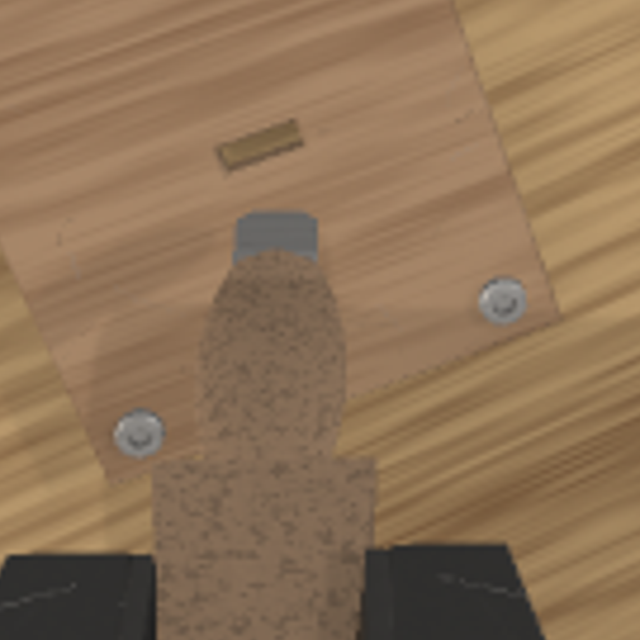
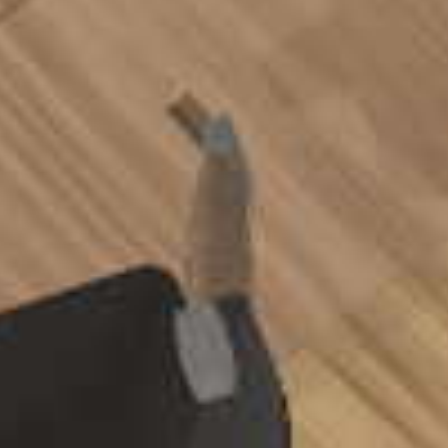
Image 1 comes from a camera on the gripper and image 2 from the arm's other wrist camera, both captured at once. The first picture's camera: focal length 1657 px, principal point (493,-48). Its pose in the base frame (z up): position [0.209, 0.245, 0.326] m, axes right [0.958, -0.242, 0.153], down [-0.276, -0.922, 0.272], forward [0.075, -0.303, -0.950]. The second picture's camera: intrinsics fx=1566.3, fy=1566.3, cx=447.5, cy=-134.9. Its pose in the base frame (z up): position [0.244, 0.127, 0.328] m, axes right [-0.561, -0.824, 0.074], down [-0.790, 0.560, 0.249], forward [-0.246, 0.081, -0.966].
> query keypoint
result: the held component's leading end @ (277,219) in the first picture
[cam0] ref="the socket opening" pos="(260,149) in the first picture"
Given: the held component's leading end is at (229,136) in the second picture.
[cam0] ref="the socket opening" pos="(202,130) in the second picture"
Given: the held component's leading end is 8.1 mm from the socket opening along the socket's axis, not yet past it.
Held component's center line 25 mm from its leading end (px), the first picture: (272,348)
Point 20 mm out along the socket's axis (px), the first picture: (265,232)
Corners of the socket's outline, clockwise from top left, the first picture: (216,150), (294,122), (304,148), (227,175)
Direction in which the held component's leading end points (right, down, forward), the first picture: [-0.10, -0.29, 0.95]
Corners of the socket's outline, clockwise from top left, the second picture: (167,110), (188,94), (238,148), (216,165)
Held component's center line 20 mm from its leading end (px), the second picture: (223,233)
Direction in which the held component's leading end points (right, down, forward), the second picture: [-0.10, -0.29, 0.95]
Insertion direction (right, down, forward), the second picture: [-0.07, -0.25, 0.97]
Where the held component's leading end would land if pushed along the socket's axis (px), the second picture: (233,106)
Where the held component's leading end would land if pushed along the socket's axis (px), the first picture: (275,186)
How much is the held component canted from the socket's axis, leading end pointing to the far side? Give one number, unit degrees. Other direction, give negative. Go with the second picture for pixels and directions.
-2
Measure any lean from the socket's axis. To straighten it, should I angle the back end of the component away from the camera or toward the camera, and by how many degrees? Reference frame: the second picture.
Toward the camera, 2 degrees
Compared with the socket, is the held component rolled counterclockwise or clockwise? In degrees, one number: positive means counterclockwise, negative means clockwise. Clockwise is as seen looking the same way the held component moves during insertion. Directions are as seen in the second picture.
-20
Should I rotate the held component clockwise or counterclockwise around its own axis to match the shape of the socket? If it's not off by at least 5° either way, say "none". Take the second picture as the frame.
Counterclockwise
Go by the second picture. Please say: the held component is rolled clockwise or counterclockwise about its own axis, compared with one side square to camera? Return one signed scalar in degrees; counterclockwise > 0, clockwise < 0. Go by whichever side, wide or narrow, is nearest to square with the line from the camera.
23
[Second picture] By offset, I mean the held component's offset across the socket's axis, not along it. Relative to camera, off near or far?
Near
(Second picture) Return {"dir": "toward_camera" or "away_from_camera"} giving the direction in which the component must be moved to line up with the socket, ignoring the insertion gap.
{"dir": "away_from_camera"}
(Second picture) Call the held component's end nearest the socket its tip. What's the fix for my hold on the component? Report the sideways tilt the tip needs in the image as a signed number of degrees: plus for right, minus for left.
2°
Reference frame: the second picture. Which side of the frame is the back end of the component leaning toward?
Right
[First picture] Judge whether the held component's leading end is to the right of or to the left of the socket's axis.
Right
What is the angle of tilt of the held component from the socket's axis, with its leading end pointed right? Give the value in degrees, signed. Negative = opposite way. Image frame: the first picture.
3
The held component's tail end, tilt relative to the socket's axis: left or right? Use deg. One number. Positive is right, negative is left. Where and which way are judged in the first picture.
-3
